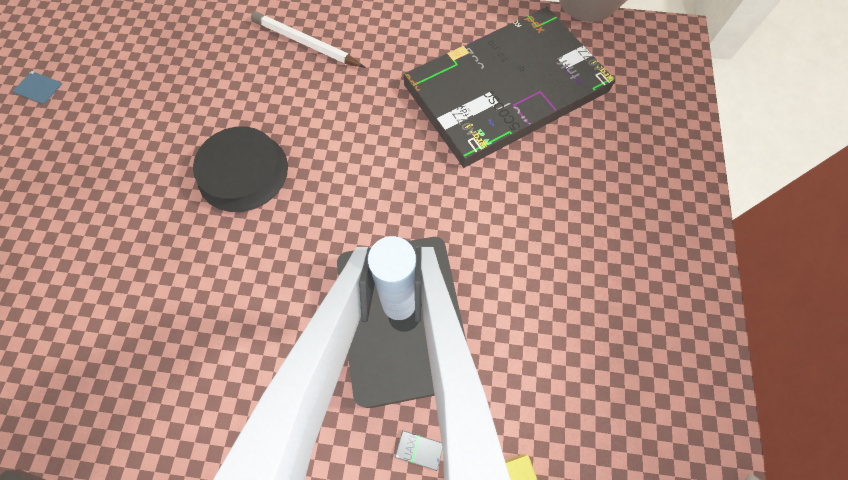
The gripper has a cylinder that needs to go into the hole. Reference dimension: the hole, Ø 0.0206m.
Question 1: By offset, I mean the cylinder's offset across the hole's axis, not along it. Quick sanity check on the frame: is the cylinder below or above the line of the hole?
Below
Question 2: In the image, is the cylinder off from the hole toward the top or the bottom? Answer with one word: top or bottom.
bottom
